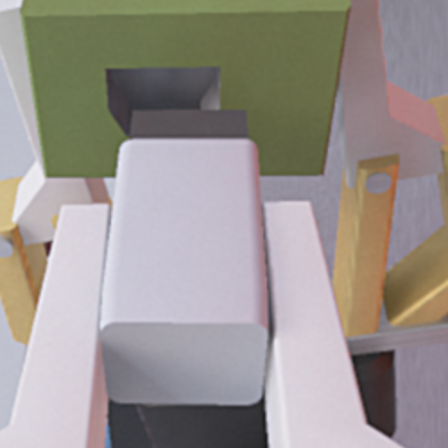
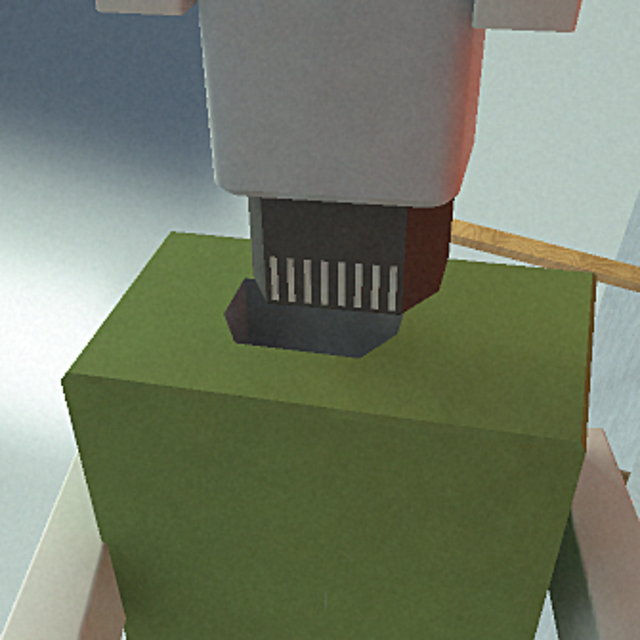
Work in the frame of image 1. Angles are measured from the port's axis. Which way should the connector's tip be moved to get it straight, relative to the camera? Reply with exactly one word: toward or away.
toward
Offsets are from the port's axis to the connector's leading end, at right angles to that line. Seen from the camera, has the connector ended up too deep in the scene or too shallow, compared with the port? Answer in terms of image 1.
Too deep
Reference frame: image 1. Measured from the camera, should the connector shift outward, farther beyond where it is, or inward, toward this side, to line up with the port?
Inward
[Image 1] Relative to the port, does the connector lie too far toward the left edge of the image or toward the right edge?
It lies too far toward the right edge.
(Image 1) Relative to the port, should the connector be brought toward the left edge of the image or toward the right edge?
It should be brought toward the left edge.
